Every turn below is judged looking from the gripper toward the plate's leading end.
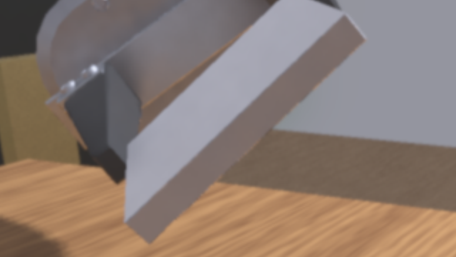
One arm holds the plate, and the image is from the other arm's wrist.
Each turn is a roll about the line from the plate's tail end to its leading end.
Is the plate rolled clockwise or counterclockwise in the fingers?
Clockwise
